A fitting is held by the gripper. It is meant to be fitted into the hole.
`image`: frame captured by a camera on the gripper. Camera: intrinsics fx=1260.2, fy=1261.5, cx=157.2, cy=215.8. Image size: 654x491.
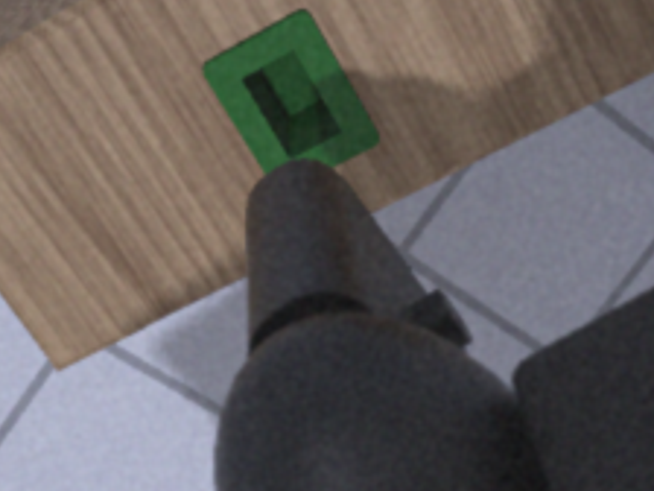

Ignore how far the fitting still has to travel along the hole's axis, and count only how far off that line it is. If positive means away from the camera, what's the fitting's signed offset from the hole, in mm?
+2.4 mm
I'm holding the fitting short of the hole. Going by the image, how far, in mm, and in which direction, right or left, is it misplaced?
3.2 mm, right
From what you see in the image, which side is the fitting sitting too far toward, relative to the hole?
The right
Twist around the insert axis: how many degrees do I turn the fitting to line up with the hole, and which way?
6°, clockwise
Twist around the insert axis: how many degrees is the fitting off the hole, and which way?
6°, counterclockwise
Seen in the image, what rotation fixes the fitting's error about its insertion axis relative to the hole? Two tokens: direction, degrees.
clockwise 6
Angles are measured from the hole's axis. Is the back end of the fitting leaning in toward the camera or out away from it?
toward
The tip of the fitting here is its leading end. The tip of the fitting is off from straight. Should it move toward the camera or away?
toward
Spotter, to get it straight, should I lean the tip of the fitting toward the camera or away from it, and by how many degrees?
Toward the camera, 6°
